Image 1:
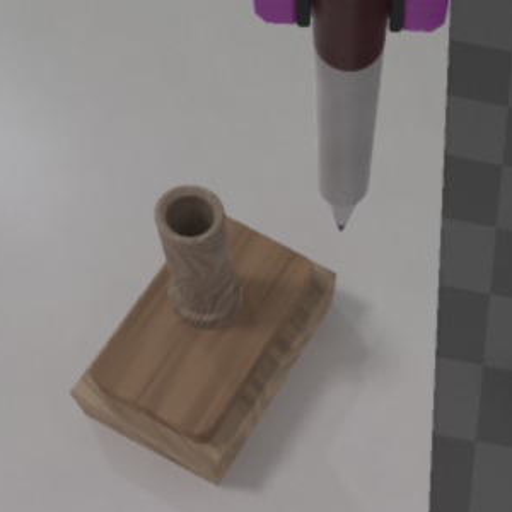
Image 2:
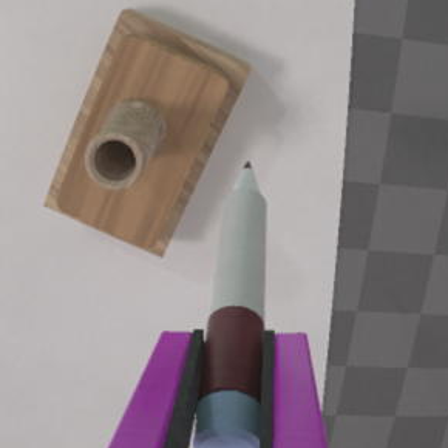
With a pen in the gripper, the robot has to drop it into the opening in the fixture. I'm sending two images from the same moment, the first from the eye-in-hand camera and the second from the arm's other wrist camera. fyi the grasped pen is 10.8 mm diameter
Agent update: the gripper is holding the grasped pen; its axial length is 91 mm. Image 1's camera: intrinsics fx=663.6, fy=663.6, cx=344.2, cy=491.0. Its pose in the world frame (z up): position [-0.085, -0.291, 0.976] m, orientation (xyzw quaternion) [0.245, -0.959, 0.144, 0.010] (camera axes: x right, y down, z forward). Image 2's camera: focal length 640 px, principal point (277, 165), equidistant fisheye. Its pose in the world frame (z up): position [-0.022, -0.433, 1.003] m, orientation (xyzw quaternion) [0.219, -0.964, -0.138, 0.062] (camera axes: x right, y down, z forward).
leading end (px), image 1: (341, 229)
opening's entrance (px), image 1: (189, 213)
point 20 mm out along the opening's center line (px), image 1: (176, 148)
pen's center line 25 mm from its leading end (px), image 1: (343, 173)
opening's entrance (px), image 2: (114, 161)
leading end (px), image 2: (248, 163)
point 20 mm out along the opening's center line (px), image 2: (99, 185)
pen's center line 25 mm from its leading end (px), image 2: (244, 215)
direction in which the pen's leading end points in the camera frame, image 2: [0.00, -0.49, 0.87]
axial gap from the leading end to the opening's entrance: 0.3 mm
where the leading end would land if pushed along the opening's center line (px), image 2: (248, 162)
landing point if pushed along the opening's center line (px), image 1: (341, 229)
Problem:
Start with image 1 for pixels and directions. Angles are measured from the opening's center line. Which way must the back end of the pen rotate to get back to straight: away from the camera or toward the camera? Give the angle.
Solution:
Away from the camera, 12.0°
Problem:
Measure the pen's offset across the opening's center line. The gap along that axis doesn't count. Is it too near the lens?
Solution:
Yes
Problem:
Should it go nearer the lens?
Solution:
No
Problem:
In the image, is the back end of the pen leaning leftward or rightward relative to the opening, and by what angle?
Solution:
Leftward, 4.4°
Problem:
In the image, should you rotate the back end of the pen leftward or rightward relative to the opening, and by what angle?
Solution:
Rightward, 4.4°
